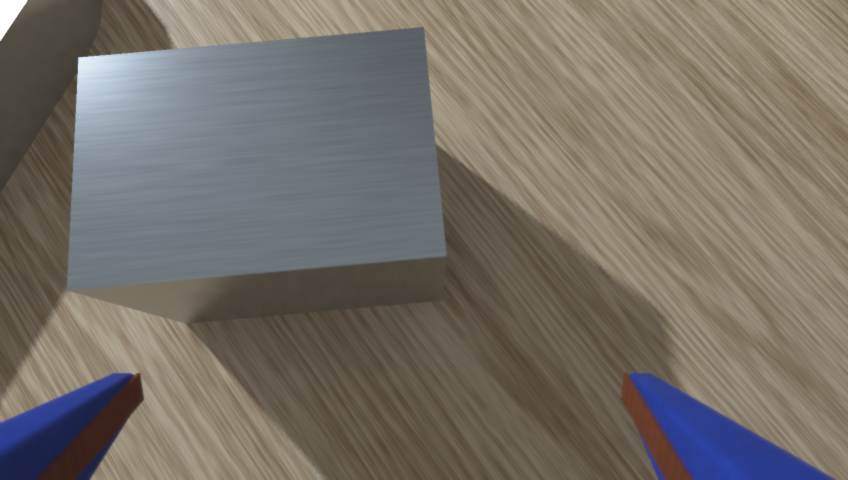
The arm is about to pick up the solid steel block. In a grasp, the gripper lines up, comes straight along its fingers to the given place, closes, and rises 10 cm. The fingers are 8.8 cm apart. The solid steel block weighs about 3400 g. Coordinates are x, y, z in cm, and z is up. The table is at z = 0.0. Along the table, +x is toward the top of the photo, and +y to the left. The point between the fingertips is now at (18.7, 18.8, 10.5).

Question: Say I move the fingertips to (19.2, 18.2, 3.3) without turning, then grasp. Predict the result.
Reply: The fingers miss it, and close on air.

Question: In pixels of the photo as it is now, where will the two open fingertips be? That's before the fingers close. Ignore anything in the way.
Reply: (275, 371) and (570, 371)

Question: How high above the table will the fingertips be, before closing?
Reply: 3.3 cm
